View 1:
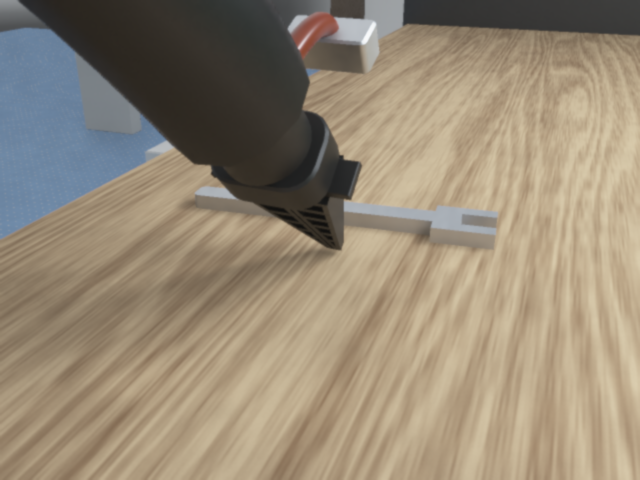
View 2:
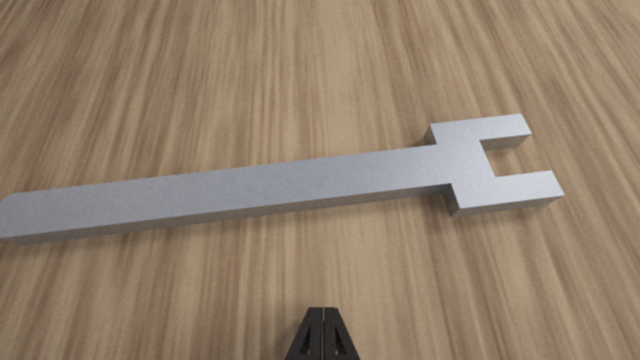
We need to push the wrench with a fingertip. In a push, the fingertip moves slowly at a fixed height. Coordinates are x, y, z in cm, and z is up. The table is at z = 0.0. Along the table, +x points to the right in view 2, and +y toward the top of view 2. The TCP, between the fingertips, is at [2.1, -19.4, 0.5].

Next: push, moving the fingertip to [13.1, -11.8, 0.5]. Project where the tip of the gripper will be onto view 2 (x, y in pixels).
[542, 146]

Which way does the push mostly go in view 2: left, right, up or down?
right

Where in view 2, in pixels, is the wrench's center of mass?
[306, 185]

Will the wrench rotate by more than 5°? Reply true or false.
true

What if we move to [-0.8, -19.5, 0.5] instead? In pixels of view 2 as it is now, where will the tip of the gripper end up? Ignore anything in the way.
[245, 317]

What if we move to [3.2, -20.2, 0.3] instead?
[349, 337]

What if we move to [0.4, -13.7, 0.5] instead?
[284, 182]
